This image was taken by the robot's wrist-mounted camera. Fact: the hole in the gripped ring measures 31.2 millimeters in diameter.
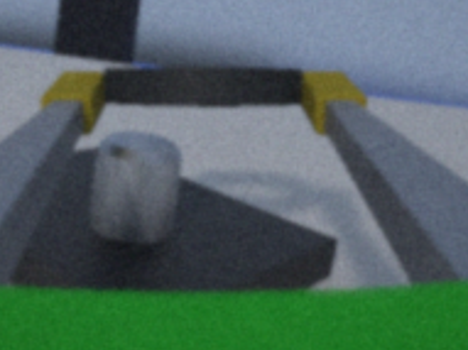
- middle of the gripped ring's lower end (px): (202, 103)
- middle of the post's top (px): (141, 141)
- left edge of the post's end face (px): (108, 136)
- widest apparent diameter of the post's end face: 68 px
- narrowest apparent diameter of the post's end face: 19 px
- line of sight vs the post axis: 74 deg
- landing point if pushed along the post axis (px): (195, 155)
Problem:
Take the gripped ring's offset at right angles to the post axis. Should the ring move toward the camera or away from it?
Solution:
away
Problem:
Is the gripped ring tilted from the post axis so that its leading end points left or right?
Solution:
right
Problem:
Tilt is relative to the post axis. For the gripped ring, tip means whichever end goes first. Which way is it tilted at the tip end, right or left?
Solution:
right
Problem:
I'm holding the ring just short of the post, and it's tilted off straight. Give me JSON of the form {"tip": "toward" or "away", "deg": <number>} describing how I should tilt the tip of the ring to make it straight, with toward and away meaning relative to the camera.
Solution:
{"tip": "away", "deg": 11}
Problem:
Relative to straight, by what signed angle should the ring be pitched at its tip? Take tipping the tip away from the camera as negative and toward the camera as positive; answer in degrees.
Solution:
-11°
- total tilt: 13 deg
